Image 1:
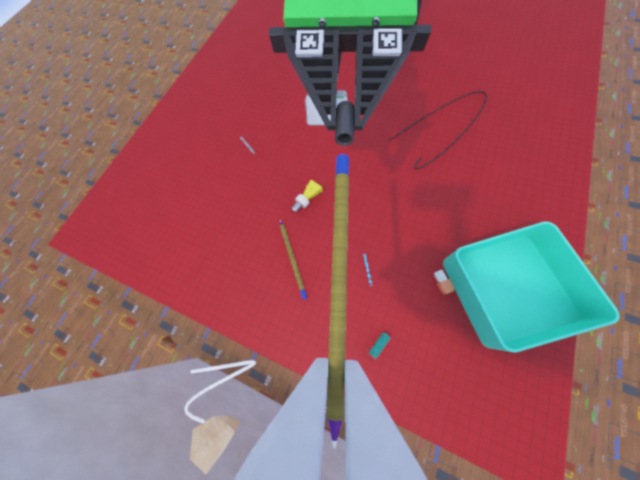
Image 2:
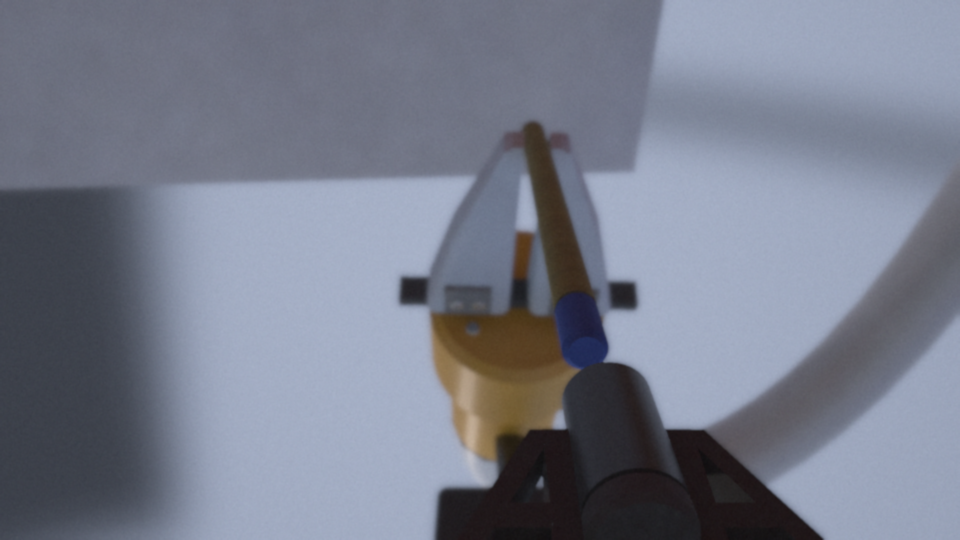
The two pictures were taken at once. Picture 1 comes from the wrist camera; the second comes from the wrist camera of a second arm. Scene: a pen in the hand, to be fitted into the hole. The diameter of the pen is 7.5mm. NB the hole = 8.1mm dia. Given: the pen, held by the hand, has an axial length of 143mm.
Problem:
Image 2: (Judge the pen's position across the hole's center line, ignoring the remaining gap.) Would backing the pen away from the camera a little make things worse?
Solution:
Yes
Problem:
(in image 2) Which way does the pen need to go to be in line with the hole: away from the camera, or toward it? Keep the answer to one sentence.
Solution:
It needs to go toward the camera.
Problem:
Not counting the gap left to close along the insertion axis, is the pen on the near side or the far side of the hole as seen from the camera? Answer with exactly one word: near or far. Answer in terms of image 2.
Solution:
far
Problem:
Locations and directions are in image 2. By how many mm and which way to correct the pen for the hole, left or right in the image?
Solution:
1.1 mm right
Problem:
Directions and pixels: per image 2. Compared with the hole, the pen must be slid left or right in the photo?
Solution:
Right
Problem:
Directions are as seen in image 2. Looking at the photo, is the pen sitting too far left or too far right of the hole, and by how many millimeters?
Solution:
Too far left, 1.1 mm
